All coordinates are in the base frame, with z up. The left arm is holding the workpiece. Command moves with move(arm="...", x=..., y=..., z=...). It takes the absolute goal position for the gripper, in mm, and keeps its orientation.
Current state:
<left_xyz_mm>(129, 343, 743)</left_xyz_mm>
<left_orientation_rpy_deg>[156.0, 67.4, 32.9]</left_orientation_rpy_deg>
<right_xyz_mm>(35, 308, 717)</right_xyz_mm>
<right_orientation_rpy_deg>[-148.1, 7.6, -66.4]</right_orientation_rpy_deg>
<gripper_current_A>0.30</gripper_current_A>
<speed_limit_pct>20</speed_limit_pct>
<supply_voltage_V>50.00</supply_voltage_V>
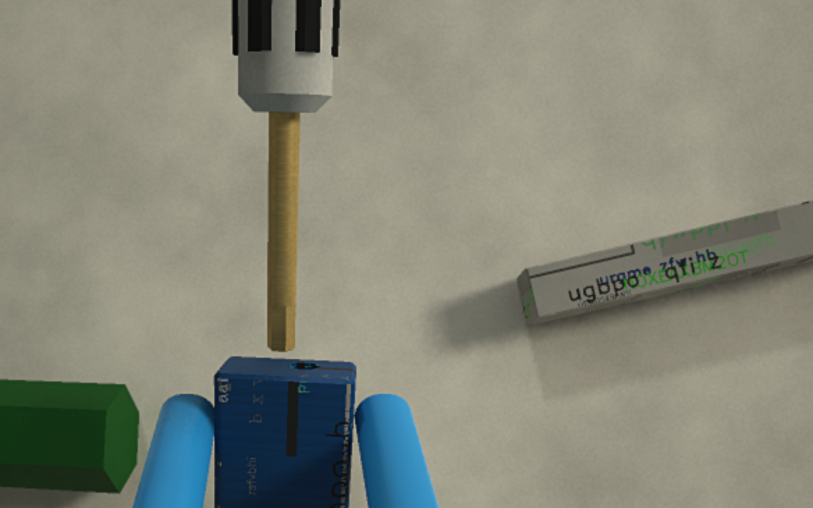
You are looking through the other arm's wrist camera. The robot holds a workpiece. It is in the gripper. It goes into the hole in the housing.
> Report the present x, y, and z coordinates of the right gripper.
(35, 308, 717)
